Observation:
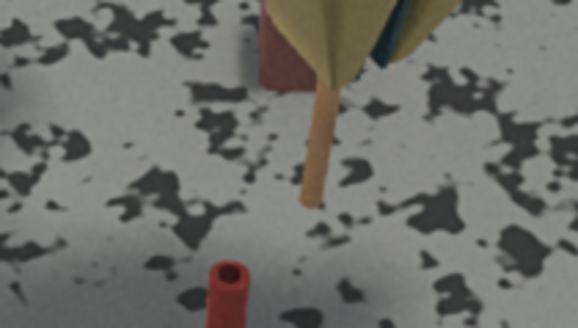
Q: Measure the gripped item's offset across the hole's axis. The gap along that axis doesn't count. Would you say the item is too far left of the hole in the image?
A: No

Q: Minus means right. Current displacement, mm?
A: -12.6 mm

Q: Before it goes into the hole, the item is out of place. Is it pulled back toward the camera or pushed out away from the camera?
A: Pushed out

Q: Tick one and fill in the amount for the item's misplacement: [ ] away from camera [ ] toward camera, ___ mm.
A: Away from camera, 10.5 mm

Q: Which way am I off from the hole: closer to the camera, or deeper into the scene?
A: Deeper into the scene.
